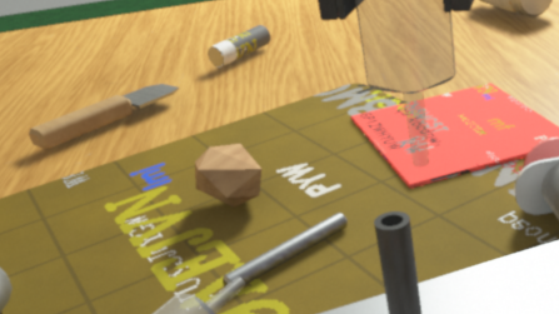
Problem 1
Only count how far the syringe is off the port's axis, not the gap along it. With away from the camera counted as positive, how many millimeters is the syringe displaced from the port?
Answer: -3.5 mm

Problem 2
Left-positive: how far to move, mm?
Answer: 8.6 mm

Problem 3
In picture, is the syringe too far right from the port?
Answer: Yes
